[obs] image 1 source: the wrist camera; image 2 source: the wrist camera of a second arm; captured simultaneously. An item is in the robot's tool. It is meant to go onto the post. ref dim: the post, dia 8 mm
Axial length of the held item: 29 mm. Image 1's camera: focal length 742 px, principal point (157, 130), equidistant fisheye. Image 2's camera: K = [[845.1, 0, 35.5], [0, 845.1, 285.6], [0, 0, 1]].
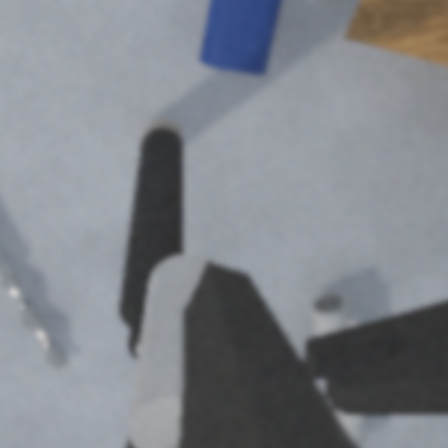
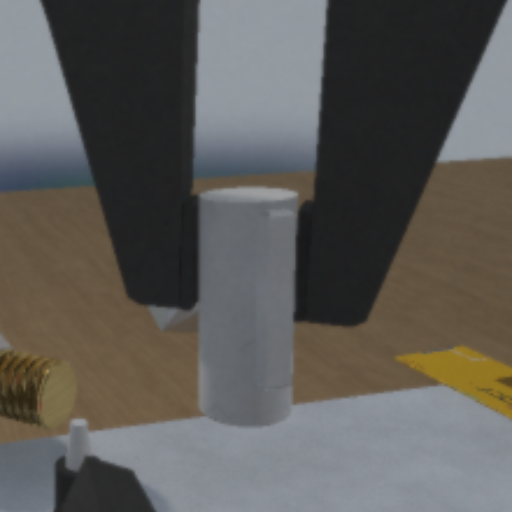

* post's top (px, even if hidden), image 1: (146, 373)
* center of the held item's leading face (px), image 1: (190, 286)
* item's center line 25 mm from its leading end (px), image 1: (180, 408)
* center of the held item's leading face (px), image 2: (244, 409)
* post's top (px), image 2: (78, 422)
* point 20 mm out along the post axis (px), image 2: (77, 291)
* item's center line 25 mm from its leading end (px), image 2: (247, 226)
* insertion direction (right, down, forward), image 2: [0.03, 0.95, 0.30]
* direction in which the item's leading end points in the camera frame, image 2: [0.05, 0.97, 0.25]
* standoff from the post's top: 5.5 mm
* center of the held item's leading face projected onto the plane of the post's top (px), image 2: (242, 446)
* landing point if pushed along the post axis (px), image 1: (190, 266)
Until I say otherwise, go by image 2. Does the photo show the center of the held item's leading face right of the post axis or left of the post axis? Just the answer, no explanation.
right
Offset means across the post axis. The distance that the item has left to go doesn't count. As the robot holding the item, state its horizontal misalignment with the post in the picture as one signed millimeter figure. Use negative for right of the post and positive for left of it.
-22.9 mm
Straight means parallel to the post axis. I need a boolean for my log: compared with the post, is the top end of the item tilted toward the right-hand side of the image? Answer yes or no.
no
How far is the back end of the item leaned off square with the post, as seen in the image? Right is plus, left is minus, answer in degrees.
-2°
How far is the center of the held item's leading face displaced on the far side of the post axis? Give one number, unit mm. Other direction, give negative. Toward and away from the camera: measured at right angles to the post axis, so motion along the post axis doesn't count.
-5.3
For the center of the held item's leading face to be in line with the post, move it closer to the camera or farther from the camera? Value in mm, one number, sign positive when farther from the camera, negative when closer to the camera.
5.3
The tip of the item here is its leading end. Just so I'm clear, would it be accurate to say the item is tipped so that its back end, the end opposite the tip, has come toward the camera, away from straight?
No
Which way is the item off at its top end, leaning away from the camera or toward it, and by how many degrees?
Away from the camera, 3°
